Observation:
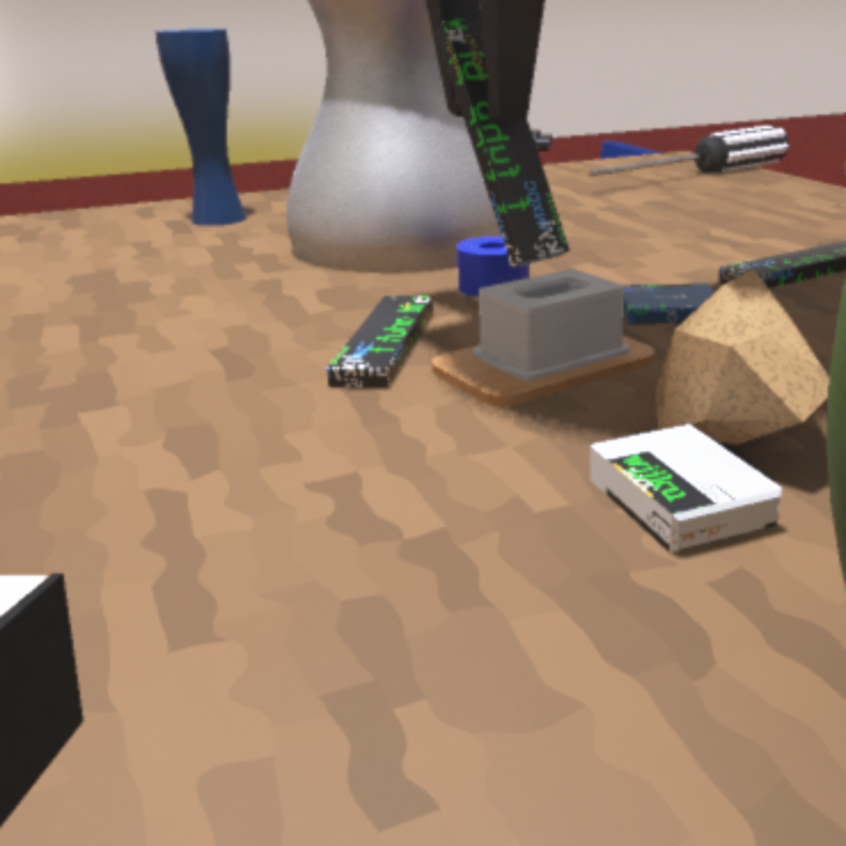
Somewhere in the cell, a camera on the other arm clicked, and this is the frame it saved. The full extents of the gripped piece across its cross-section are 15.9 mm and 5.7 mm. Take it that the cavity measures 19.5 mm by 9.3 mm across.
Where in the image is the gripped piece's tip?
(541, 259)

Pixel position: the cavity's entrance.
(551, 287)

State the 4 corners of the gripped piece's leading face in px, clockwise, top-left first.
(510, 267), (521, 260), (570, 250), (559, 257)

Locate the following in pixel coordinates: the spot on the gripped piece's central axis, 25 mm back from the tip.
(511, 167)

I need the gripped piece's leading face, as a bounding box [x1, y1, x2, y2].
[510, 250, 570, 267]

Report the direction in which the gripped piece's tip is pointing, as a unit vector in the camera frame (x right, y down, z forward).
[0.31, 0.95, 0.01]

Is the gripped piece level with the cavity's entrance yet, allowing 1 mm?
No

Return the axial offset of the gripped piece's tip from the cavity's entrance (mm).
8

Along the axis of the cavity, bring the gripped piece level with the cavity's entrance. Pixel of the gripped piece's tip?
(541, 290)

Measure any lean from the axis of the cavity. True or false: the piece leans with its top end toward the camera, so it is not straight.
False

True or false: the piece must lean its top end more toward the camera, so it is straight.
True

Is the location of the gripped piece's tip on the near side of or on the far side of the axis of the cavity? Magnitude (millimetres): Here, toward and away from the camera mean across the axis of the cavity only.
2 mm to the near side

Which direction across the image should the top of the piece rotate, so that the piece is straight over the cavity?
Right

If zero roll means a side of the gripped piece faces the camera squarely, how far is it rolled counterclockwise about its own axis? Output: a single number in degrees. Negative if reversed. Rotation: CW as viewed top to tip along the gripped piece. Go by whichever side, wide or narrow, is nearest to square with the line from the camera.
36
